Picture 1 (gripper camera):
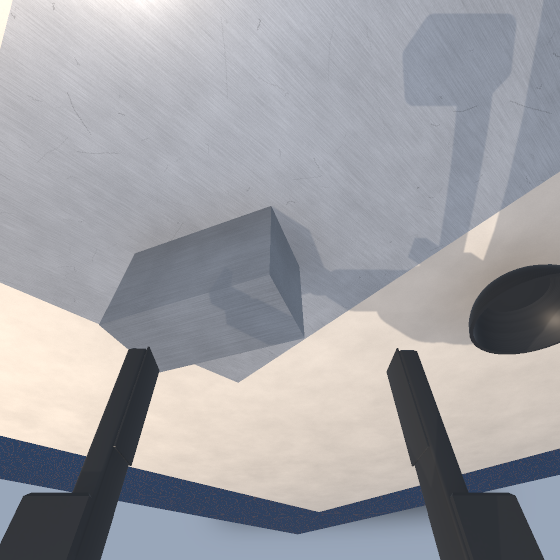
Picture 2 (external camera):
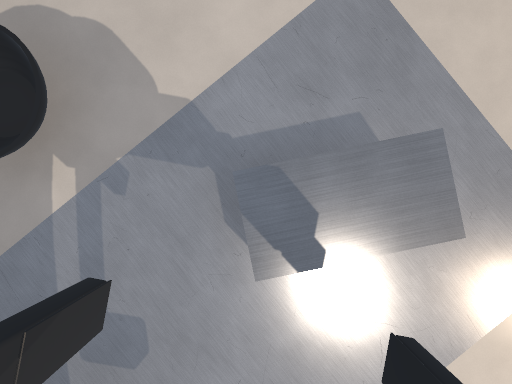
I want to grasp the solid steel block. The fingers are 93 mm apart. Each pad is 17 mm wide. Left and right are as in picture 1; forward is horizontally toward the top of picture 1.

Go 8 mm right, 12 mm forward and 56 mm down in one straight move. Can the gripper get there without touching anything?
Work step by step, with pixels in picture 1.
Path of the gripper's tip: (273, 359) to (291, 247)
Height above the table: 118 mm to 62 mm
Nothing is in the way.
Answer: Yes
